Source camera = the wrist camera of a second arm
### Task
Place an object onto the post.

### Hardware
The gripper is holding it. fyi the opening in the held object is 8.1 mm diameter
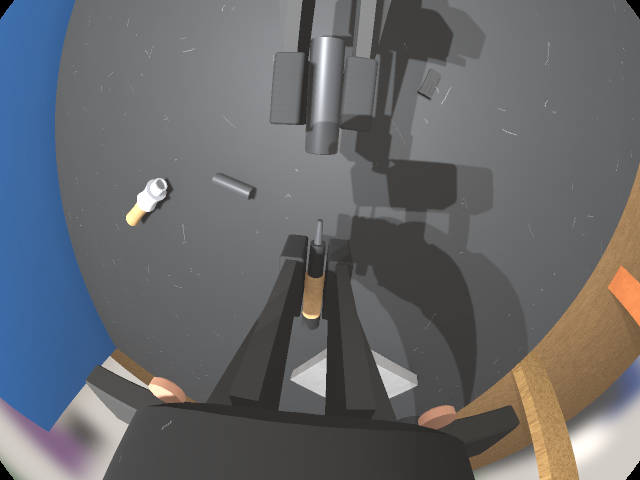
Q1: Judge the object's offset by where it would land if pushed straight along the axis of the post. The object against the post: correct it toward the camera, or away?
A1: away
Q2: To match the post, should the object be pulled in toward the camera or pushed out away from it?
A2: Pushed out
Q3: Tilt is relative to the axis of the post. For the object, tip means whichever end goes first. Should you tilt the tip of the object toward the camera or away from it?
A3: toward
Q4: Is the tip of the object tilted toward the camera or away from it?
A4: away
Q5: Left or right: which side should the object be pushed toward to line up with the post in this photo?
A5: right
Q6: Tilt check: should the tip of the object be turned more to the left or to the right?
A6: left
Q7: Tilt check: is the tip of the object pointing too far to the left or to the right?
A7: right
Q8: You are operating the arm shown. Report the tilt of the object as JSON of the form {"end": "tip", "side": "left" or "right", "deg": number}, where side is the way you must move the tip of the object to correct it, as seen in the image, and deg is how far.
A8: {"end": "tip", "side": "left", "deg": 2}
